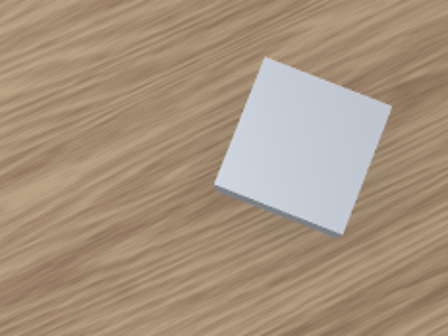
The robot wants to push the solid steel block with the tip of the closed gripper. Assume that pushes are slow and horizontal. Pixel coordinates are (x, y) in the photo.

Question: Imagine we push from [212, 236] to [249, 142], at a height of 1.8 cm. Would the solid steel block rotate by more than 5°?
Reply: Yes
